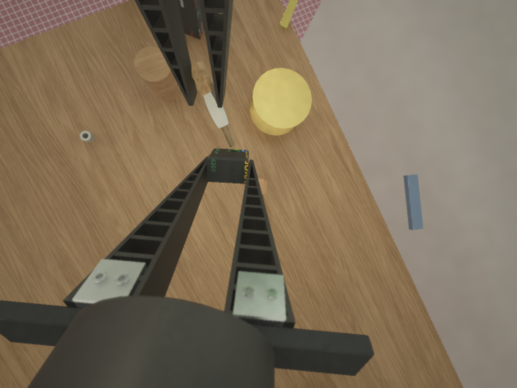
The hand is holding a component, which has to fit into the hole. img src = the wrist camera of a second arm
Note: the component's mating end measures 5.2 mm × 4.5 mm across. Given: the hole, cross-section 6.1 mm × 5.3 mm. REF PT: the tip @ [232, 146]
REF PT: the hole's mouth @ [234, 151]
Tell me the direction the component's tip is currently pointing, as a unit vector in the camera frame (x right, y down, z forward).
[0.39, 0.84, 0.38]
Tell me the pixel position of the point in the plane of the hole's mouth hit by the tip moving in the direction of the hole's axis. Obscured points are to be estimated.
[232, 151]
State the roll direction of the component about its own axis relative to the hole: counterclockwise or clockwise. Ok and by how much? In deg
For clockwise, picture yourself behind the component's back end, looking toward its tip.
Can't tell exactly from this view: probably between 23.0° clockwise and 45.0° counterclockwise. A closer look or another angle would help.
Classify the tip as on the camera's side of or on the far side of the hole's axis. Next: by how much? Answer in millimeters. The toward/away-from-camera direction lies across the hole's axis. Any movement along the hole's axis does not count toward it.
Hard to tell from this view: somewhere between 11 mm to the camera's side and 3 mm to the far side. A closer look or another angle would help.
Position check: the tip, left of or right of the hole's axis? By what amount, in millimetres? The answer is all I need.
Left, 1 mm
